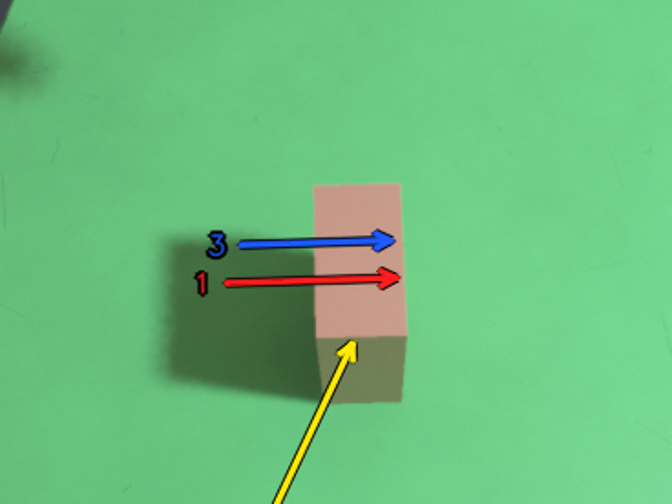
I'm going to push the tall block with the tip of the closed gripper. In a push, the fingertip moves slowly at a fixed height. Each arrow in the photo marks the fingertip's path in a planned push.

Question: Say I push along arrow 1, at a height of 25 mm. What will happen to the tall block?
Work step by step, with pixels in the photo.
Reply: The push goes from (226, 283) to (395, 278).
In the photo, it goes mostly right.
The center of mass is at (360, 300). Projected to the push's height, it's at (360, 311).
The push's line passes above the center of mass.
Pushing right, above the center of mass, turns it clockwise.
Answer: It slides, and turns clockwise by about 60° (seen from above).
